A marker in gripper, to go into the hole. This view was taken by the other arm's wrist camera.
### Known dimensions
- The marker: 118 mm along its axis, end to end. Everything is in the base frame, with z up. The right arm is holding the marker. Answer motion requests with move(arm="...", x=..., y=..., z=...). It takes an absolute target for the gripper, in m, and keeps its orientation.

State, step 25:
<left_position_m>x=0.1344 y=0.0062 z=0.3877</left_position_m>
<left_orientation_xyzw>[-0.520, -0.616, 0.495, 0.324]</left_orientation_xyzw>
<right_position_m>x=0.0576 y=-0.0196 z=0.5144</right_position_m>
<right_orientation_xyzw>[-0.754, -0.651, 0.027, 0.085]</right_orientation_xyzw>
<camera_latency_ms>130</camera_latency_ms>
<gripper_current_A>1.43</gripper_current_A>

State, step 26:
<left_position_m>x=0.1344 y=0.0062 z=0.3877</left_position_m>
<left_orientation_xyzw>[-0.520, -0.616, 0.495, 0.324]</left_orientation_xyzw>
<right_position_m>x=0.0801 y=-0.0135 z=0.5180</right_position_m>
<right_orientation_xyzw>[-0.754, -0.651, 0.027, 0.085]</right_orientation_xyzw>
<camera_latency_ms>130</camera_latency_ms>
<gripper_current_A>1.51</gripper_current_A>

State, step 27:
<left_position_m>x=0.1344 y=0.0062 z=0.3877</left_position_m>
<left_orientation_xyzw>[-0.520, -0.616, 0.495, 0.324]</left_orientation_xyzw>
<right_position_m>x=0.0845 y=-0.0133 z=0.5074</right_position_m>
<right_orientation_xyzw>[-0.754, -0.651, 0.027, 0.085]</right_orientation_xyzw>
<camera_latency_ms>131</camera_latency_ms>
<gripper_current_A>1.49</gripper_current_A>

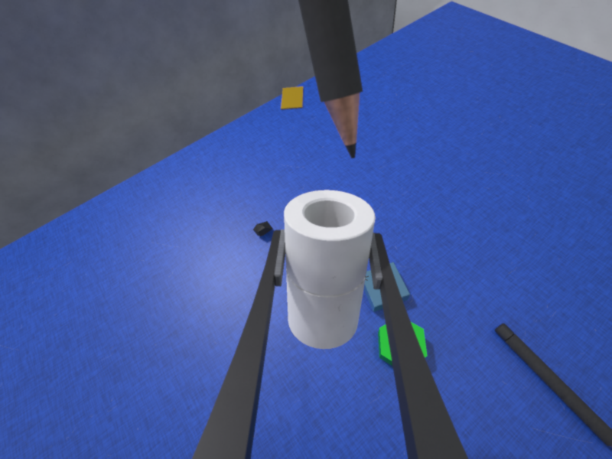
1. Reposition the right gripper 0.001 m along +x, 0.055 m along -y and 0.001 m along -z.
move(arm="right", x=0.0855, y=-0.0683, z=0.5064)
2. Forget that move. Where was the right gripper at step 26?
x=0.0801 y=-0.0135 z=0.5180
